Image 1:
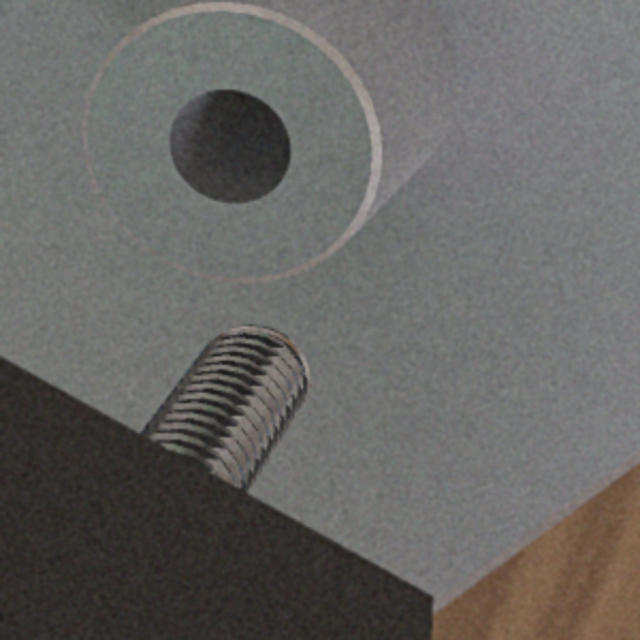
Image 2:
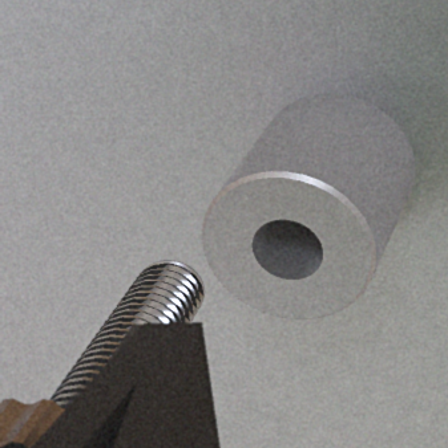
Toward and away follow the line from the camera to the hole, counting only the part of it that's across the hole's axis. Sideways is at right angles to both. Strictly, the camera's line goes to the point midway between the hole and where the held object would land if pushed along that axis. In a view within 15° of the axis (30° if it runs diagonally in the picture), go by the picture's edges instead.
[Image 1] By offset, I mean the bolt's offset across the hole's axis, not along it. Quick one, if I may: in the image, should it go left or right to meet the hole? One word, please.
left

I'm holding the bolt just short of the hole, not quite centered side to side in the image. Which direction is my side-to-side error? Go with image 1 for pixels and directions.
Rightward.

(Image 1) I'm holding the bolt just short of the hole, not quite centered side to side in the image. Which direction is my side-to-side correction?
Leftward.

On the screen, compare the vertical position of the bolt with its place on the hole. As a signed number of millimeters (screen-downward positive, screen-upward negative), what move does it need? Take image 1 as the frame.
-5 mm

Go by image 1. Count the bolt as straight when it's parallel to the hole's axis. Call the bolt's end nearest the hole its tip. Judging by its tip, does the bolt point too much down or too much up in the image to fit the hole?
up
